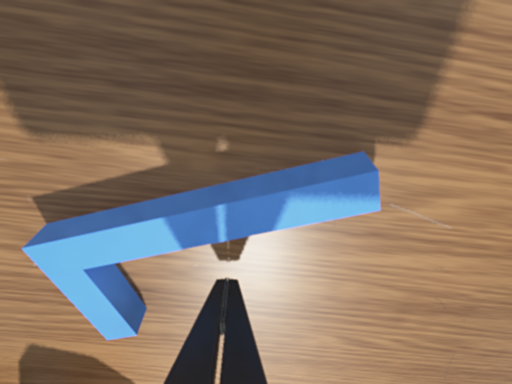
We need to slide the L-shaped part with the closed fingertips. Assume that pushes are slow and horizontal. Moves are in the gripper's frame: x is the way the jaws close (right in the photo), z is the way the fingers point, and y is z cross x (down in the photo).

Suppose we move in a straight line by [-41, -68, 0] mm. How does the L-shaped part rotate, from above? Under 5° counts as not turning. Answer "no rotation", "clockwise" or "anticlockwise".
anticlockwise

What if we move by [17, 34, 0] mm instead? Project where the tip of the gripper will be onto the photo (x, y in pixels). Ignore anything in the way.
[268, 335]

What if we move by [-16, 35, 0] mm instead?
[196, 334]
